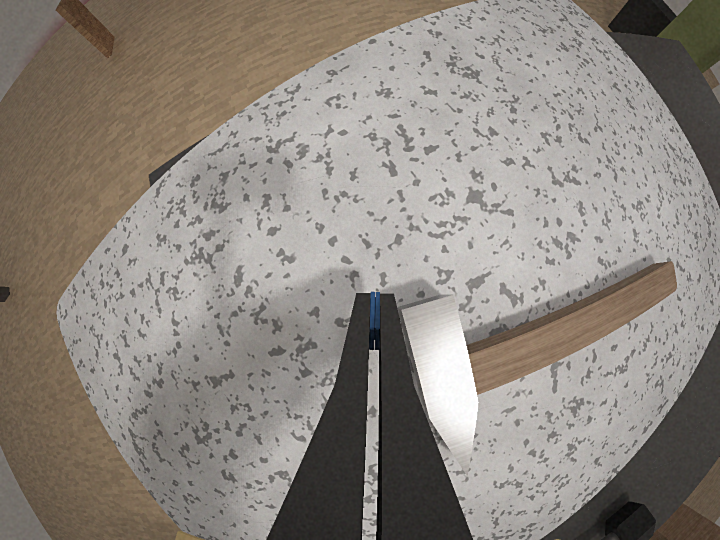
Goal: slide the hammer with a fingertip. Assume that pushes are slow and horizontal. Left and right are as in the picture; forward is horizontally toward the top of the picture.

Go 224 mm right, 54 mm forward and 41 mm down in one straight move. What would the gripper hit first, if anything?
The hammer
